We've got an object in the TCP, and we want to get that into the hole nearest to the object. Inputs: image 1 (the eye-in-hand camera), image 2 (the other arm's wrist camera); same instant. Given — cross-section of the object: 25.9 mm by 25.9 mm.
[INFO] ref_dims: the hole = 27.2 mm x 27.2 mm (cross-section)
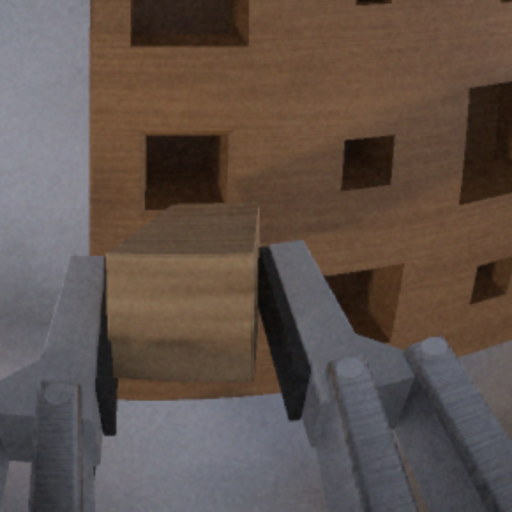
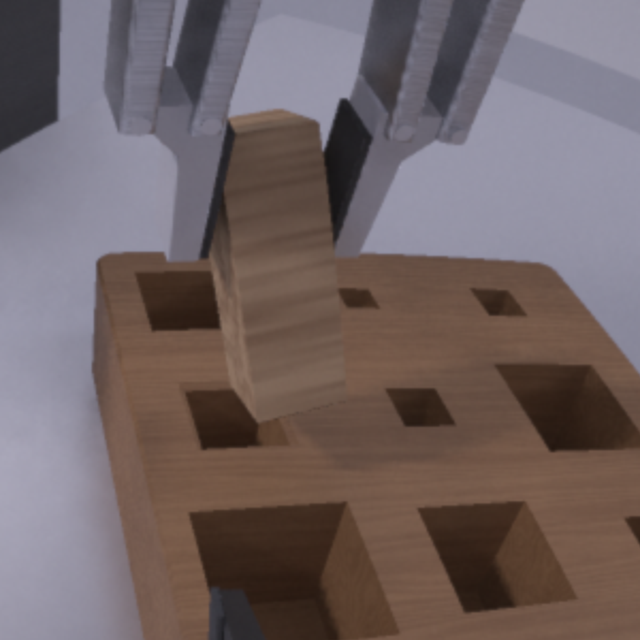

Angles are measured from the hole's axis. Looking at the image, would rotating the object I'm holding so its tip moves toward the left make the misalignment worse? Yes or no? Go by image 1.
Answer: No
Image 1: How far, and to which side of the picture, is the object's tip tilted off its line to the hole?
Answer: 8° to the right
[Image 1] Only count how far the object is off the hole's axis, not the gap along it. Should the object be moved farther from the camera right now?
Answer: No
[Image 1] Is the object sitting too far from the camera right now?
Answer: Yes
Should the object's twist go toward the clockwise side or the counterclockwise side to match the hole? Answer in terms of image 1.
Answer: clockwise
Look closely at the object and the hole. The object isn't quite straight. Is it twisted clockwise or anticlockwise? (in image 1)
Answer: anticlockwise
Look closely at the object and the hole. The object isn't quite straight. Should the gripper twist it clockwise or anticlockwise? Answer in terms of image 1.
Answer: clockwise
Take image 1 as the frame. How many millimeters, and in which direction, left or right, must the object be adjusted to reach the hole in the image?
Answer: 3.5 mm, left
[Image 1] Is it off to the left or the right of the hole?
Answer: right
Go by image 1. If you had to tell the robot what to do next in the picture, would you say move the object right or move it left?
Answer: I'd say move it left.
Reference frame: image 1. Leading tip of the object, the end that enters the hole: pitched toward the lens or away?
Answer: Away
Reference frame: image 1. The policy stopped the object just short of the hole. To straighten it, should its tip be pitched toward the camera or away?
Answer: Its tip should be pitched toward the camera.
